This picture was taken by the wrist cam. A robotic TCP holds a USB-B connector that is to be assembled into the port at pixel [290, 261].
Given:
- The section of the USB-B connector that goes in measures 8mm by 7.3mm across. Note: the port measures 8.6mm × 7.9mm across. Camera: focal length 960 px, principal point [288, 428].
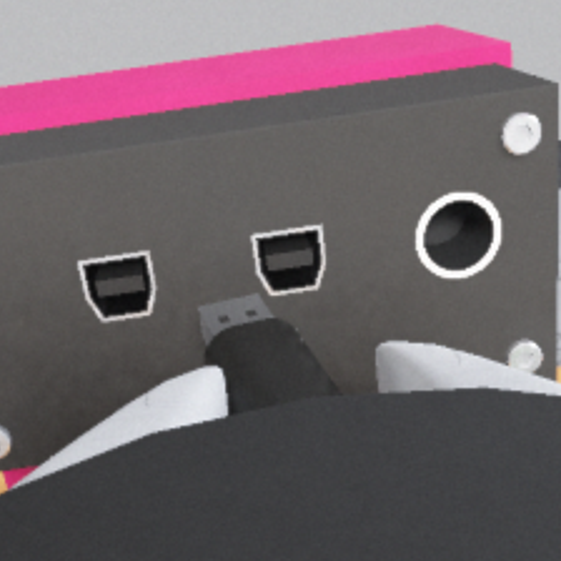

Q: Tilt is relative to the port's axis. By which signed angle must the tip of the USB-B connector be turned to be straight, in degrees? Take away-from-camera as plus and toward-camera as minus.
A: +6°

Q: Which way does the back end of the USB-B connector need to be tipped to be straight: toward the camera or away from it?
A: The back end needs to be tipped toward the camera.

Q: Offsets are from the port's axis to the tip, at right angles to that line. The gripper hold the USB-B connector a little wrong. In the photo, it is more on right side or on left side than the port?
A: Left side

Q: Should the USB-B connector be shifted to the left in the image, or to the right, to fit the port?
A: It should be shifted to the right.

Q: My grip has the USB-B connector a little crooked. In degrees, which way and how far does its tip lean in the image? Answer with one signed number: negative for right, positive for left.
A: 9°

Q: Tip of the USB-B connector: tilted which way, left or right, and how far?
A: 9° to the left

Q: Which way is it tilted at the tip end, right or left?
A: left

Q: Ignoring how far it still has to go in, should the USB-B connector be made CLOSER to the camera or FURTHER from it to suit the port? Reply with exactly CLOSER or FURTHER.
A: CLOSER
